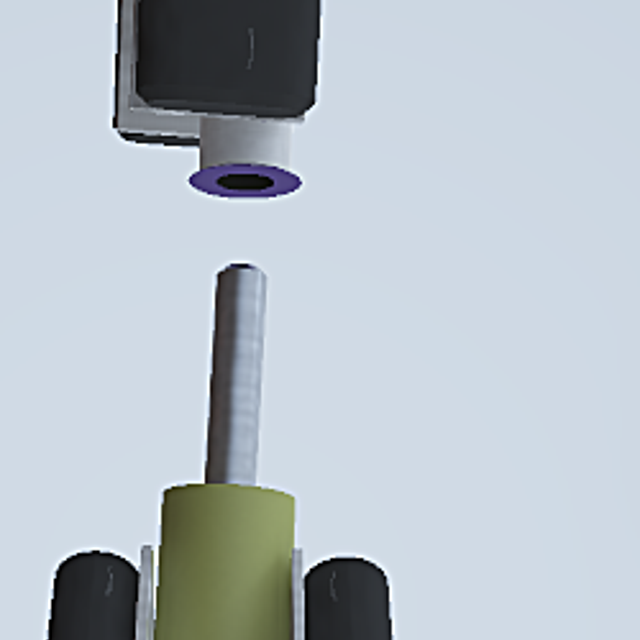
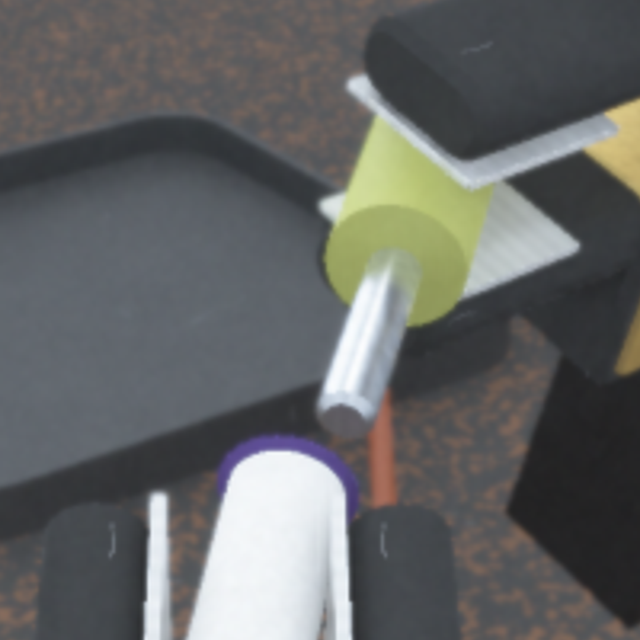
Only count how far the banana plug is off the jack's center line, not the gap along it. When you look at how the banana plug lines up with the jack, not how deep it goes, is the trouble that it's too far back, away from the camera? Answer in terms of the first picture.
No
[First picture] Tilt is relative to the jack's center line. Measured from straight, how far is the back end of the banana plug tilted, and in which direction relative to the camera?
4°, toward the camera
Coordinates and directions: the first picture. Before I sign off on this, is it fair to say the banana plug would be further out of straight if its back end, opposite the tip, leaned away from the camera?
No
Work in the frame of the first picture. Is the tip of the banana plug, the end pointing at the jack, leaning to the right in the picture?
Yes
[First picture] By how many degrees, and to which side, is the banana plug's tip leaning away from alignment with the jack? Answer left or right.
2 degrees, right
